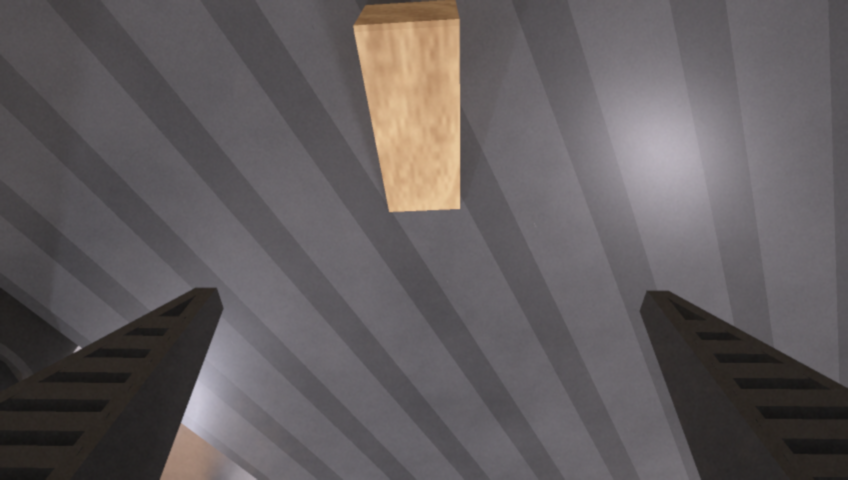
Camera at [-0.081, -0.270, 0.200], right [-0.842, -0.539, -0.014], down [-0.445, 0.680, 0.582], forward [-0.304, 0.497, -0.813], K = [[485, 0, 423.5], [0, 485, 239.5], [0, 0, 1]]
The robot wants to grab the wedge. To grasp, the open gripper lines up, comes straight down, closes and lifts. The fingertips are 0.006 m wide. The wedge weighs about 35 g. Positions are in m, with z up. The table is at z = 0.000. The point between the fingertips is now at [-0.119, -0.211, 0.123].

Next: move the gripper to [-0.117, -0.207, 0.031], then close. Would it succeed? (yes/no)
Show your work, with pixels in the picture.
Open fingertips: [299, 131] and [542, 132]
Their height above the table: 0.031 m
Way in: clear.
Between the pads: nothing. They close 0.008 m short of it.
Answer: no

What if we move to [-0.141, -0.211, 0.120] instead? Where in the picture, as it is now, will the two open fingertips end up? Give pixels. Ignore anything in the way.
[316, 327] and [705, 330]

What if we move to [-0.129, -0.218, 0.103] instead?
[295, 240] and [663, 242]

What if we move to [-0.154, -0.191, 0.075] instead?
[351, 278] and [620, 280]
